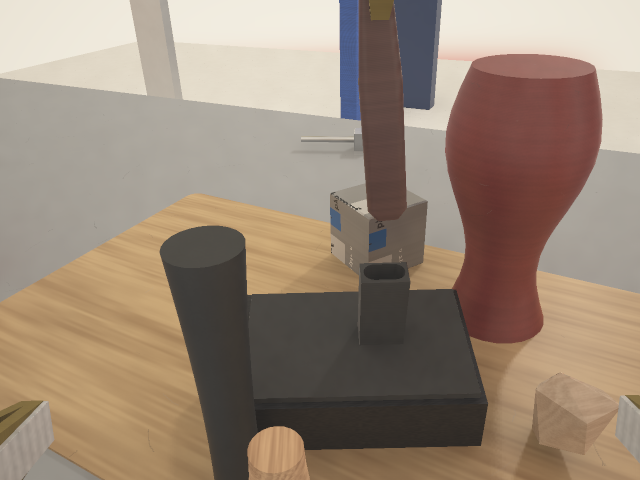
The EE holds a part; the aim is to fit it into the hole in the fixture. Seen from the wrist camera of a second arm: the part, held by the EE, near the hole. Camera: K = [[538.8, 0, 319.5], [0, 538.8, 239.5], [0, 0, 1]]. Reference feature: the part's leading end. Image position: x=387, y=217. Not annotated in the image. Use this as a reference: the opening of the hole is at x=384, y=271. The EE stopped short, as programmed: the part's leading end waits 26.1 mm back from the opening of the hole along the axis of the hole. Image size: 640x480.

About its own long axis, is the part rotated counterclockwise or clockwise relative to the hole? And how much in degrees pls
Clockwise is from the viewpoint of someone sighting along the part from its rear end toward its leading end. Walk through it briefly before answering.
Across its leading end, its midline runs from x=376, y=219 to x=399, y=216
Matched to the hole, that would run from x=376, y=219 to x=399, y=216
So it's rolled about 0°
Final answer: 0°
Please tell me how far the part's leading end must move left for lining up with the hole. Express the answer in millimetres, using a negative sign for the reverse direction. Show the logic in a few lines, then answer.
Leading end at x=387, y=217, hole at x=384, y=271
Gap along the axis ≈ 26.1 mm
Pushed straight in, it lands at x=384, y=268
Its miss has a component of 0.6 px left
Scale that way ≈ 2.48 px/mm
Offset = 0.6 / 2.48 = 0.2 mm
Final answer: -0.2
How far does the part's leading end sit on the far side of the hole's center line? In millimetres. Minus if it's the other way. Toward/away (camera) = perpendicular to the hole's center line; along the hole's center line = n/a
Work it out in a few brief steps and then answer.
Leading end at x=387, y=217, hole at x=384, y=271
Gap along the axis ≈ 26.1 mm
Pushed straight in, it lands at x=384, y=268
Its miss has a component of 3.6 px farther from the camera
Scale that way ≈ 1.71 px/mm
Offset = 3.6 / 1.71 = 2.1 mm
Final answer: +2.1
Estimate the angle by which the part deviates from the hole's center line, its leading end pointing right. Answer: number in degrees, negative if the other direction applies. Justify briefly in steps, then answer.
Leading end at x=387, y=217
50 mm back along its center line: x=380, y=84
If it were straight, that would be at x=396, y=93
The difference has a component of 16.6 px left
At about 3.12 px/mm, that's 16.6 / 3.12 = 5.3 mm
Its rear end leans asin(5.3 / 50) = 6° that way, so its leading end points right
Final answer: +6
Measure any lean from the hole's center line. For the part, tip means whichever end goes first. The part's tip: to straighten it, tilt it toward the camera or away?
Away, by 10°.
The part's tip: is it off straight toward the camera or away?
Toward, by 10°.
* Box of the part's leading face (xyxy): [375, 214, 399, 221]
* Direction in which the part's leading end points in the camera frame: [0.11, 0.86, 0.50]
